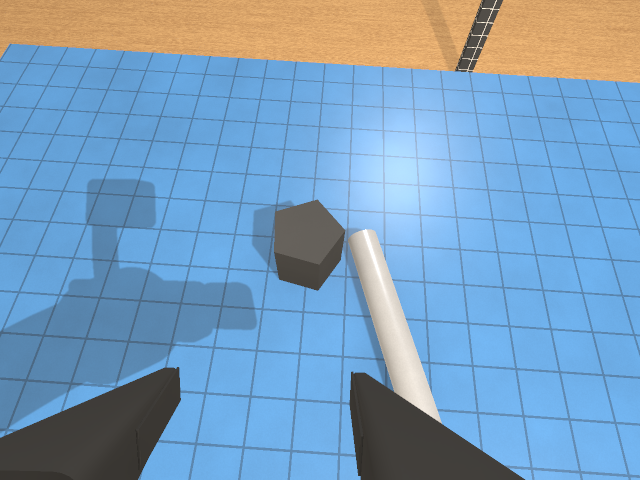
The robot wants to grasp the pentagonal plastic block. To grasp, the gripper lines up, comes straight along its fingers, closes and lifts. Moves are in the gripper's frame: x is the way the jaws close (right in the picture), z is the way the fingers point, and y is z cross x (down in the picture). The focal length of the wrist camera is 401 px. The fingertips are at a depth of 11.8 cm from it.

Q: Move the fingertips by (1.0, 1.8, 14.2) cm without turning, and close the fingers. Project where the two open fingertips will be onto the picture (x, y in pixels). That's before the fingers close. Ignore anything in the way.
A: (270, 284) and (347, 287)

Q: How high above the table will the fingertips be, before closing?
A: 1.1 cm

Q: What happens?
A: It slips out as the fingers close.

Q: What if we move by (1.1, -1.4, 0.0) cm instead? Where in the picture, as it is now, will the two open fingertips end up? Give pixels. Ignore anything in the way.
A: (217, 342) and (391, 346)

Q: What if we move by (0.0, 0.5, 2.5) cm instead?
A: (204, 356) and (344, 360)

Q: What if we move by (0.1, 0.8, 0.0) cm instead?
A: (183, 406) and (351, 410)

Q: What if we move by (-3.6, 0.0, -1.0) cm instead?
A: (32, 400) and (218, 405)

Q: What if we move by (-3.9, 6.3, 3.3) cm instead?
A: (118, 473) and (241, 476)

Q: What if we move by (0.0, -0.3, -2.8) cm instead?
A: (137, 443) and (360, 448)
